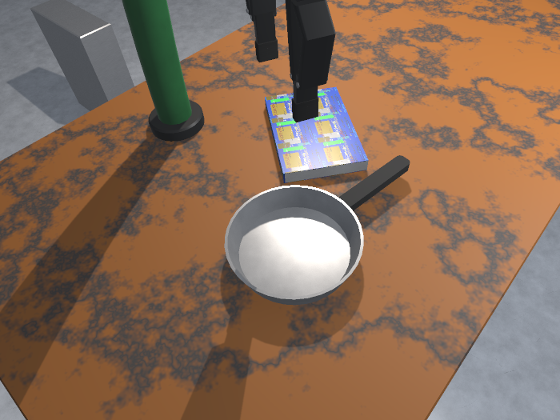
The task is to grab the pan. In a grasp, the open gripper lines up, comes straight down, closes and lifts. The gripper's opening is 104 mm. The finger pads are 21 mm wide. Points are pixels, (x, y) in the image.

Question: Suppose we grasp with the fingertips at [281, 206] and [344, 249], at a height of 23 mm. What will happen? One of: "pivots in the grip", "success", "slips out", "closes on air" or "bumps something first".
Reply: bumps something first
